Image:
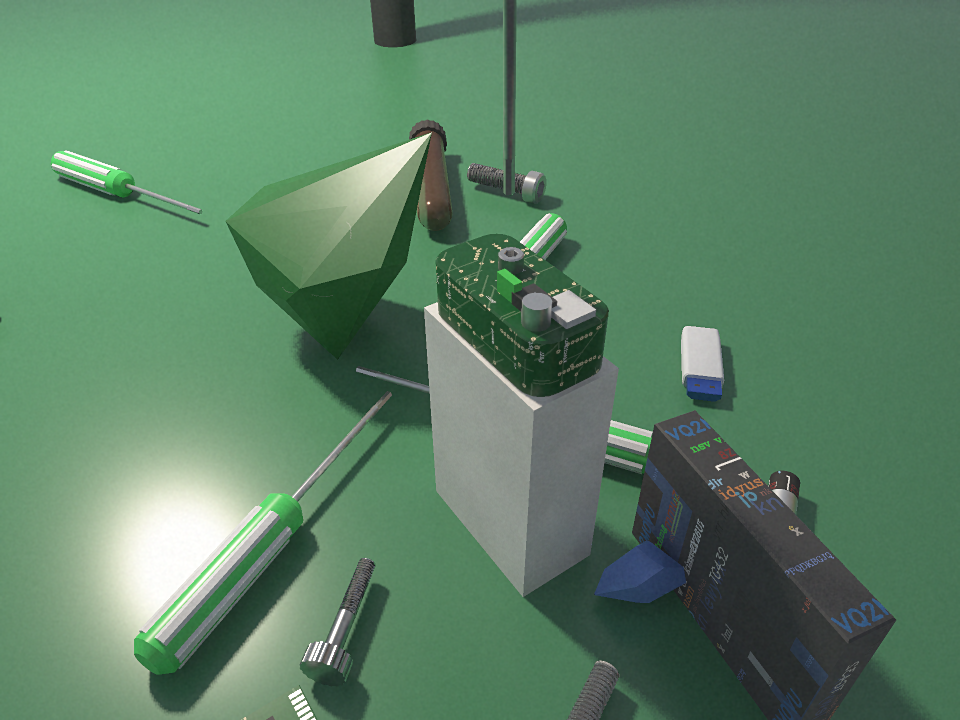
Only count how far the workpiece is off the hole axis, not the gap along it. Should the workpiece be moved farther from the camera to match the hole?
No

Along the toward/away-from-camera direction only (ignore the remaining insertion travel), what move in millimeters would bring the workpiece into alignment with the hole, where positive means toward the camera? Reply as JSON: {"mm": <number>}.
{"mm": 1.6}

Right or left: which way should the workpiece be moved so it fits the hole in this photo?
right
